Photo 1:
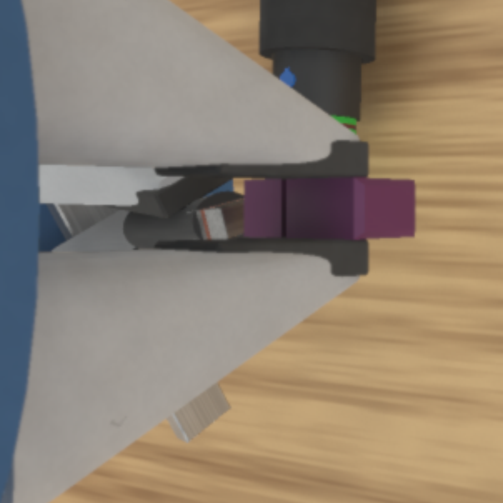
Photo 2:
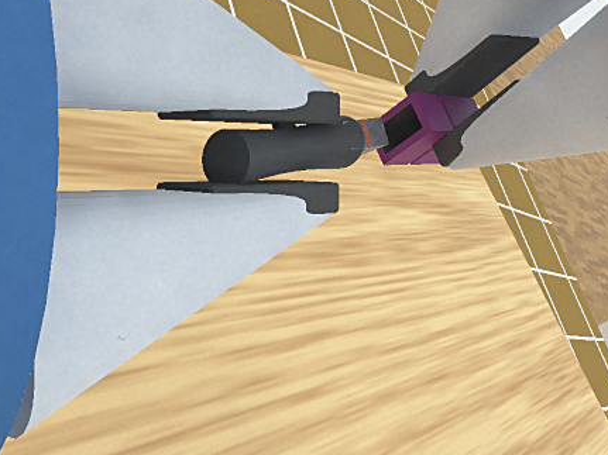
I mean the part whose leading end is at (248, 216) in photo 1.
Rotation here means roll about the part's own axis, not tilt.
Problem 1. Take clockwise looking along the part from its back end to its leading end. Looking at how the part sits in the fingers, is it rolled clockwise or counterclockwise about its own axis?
Counterclockwise
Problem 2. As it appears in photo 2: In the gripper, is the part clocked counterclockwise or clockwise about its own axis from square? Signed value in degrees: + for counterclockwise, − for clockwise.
16.7
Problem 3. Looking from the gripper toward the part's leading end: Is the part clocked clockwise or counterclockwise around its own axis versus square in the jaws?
Counterclockwise
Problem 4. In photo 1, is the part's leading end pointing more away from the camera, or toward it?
Toward
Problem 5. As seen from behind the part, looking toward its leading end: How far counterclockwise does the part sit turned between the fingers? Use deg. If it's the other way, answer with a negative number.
16.7
